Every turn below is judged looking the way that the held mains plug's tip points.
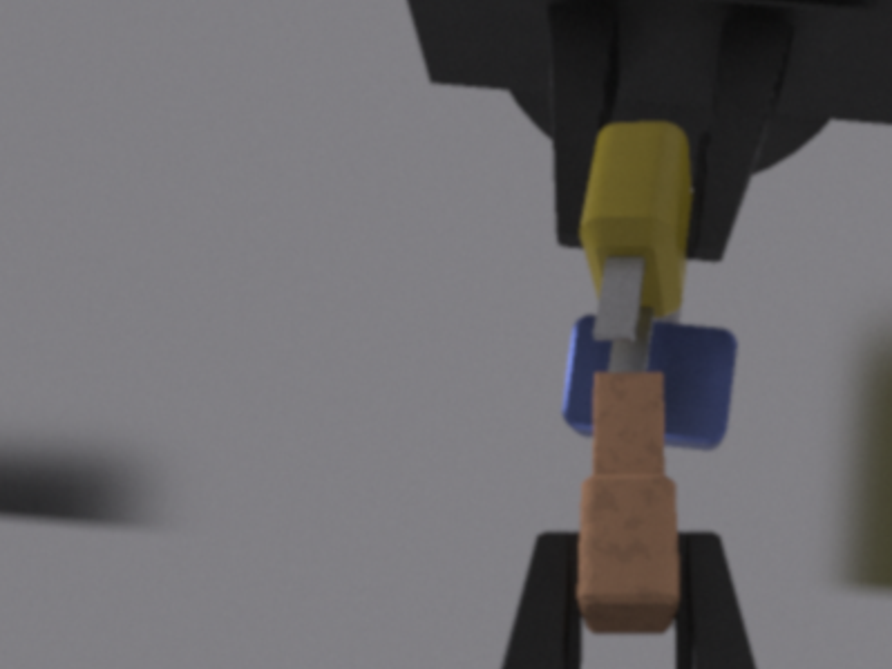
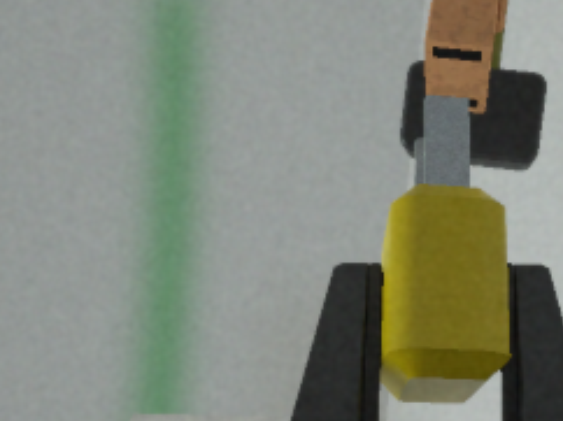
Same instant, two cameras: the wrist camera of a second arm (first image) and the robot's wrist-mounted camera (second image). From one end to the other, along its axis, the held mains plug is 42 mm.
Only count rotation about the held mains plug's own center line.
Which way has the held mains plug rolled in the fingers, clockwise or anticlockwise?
Clockwise

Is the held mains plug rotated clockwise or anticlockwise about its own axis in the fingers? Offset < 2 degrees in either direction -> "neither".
Clockwise
